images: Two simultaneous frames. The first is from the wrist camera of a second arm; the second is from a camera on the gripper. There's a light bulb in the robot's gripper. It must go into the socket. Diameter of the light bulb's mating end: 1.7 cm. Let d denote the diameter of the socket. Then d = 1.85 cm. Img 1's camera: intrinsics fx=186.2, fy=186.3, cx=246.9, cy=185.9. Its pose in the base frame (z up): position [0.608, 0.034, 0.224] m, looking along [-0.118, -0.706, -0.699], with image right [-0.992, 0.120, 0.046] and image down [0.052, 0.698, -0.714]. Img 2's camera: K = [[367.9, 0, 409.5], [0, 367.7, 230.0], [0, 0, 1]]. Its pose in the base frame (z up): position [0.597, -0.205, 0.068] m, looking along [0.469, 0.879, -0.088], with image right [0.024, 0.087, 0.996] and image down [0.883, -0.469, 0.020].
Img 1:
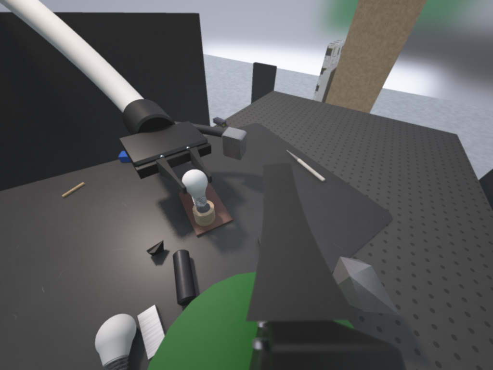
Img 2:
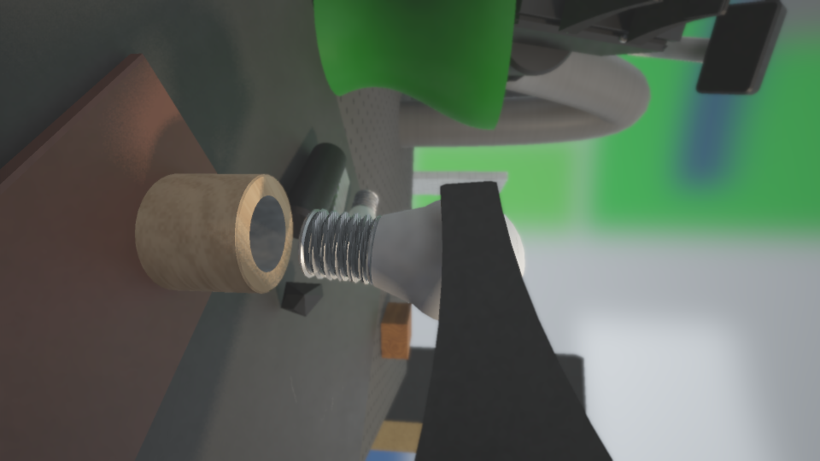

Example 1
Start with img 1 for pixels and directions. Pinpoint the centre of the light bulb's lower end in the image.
(200, 202)
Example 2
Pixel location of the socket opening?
(203, 207)
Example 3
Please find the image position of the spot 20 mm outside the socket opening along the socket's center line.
(201, 197)
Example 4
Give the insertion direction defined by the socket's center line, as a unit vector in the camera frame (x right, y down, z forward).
[-0.05, 0.71, 0.70]
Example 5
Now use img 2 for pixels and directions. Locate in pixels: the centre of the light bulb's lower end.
(311, 242)
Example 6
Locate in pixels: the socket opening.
(269, 233)
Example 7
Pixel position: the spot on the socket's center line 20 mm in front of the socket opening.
(350, 235)
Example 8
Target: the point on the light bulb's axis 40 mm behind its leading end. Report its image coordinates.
(478, 262)
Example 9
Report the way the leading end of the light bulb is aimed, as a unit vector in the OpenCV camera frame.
[-0.99, -0.11, 0.12]
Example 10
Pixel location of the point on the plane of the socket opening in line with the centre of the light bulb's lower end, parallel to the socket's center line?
(271, 241)
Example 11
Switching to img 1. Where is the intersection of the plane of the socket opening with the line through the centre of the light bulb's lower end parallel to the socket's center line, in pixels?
(201, 207)
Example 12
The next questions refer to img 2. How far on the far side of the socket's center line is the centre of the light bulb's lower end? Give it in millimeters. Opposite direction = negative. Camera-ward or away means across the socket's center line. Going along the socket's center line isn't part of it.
1.2
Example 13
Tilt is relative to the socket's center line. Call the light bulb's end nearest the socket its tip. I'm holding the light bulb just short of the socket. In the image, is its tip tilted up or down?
Up
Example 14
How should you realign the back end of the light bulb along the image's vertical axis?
Tilt it up
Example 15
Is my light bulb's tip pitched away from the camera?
Yes.
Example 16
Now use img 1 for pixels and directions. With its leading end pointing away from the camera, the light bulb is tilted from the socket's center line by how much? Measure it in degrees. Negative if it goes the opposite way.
-5
